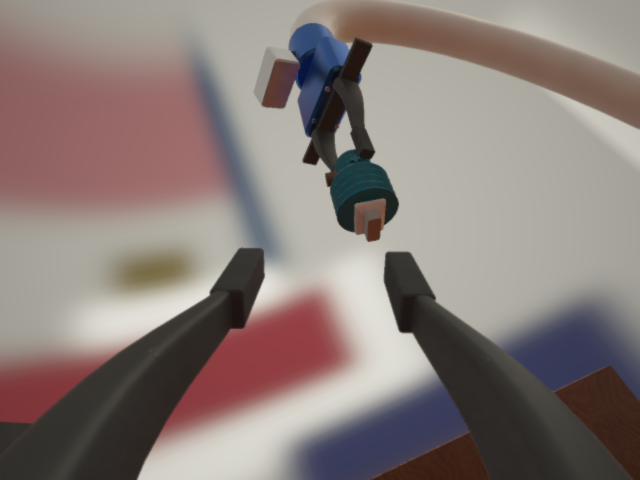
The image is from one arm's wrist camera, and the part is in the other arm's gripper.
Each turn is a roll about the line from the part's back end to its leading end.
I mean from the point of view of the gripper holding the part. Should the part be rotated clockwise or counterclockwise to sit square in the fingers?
counterclockwise
